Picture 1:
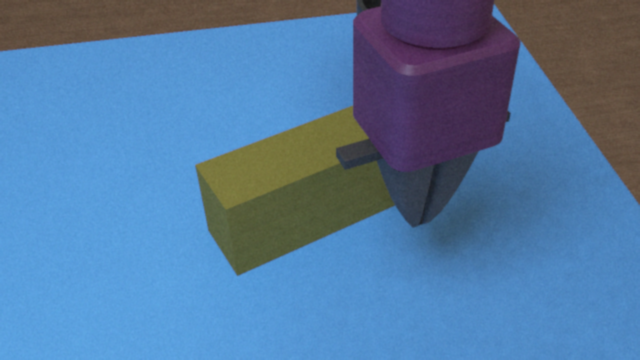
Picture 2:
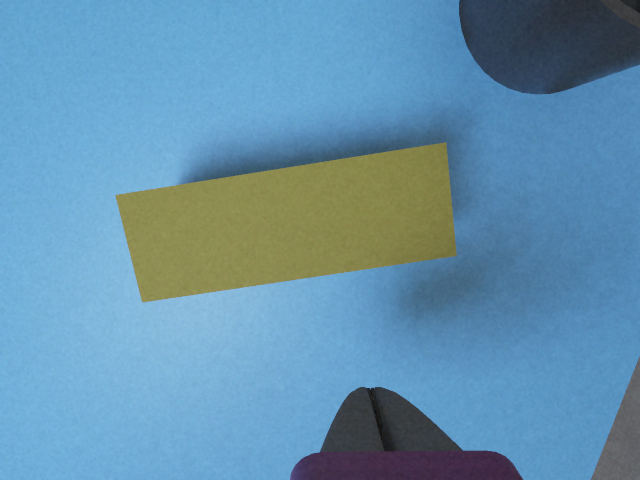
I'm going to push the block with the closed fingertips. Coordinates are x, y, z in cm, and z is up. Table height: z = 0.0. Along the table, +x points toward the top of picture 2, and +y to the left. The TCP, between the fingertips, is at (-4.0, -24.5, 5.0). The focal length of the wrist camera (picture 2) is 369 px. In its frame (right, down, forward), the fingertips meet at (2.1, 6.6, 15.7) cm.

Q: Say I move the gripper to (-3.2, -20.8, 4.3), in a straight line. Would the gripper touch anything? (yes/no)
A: no

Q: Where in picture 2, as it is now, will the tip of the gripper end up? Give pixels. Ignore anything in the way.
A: (284, 370)

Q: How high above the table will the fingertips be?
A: 4.3 cm

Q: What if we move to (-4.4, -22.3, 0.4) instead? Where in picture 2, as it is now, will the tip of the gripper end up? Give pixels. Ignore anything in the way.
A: (319, 352)

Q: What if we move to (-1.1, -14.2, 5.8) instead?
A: (112, 340)

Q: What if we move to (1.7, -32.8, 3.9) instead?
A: (562, 261)

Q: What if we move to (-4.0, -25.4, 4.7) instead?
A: (389, 390)

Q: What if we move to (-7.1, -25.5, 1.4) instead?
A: (378, 409)

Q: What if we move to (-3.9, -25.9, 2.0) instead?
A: (389, 359)
